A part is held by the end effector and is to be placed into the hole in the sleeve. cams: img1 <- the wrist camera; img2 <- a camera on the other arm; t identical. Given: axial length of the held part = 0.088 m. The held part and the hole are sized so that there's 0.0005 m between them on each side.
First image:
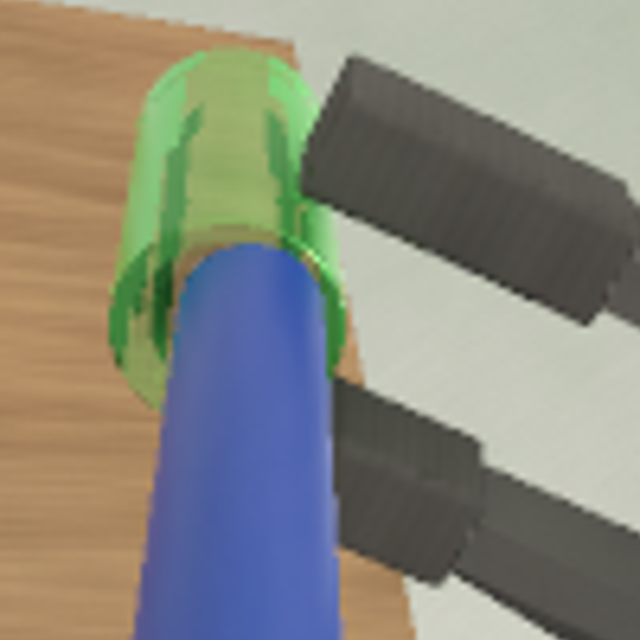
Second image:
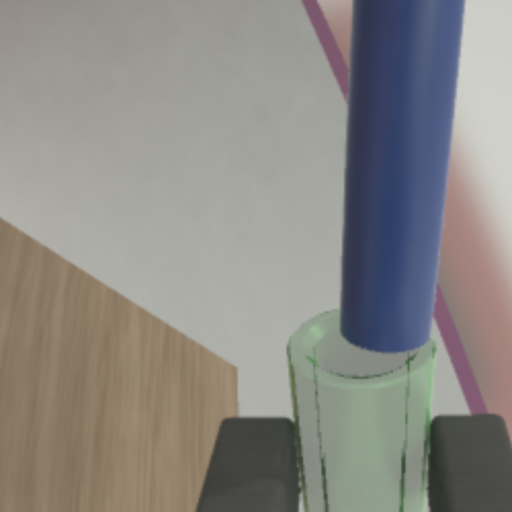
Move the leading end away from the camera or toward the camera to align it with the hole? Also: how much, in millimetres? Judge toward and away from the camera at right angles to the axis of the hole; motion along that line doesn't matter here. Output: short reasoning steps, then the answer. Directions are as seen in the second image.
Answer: The second image: leading end at (385, 329), hole at (361, 341)
The first image: leading end at (251, 312), hole at (227, 329)
Let g be the gap along the axis, d the offset away from the second image's camera, and s the offset to the right in the second image
s ≈ 3.1 mm
In the second image it looks 1.6 mm out along the axis: 0.84 g + 0.54 d - 0.01 s = 1.6
In the first image it looks 1.9 mm across the axis (right is positive): -0.92 d + 0.4 s = 1.9
Solving: g = 2.4 mm, d = -0.7 mm
Answer: Away, 0.7 mm
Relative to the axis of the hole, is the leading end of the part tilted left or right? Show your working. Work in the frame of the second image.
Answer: Leading end at (385, 329)
30 mm back along its center line: (402, 90)
If it were straight, that would be at (388, 92)
The difference has a component of 14.5 px right
At about 9.43 px/mm, that's 14.5 / 9.43 = 1.5 mm
Its back end leans asin(1.5 / 30) = 3° that way, so its leading end points left
Answer: Left
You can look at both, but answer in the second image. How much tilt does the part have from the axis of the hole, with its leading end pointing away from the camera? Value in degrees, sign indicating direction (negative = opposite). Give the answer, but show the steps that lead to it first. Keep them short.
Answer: If it were straight, the part would be seen about 58° from end-on
It's seen about 61° from end-on
Its back end leans 61 - 58 = 3° away from the camera, so its leading end points toward the camera
Answer: -3
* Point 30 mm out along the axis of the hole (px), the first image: (224, 504)
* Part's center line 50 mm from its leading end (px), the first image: (238, 599)
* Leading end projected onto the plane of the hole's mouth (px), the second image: (385, 344)
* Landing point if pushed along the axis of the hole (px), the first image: (250, 301)
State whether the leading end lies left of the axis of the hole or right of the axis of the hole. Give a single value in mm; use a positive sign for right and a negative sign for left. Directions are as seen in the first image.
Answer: 1.9
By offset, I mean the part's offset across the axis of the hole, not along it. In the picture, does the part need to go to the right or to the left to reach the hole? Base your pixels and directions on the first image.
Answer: It needs to go to the left.
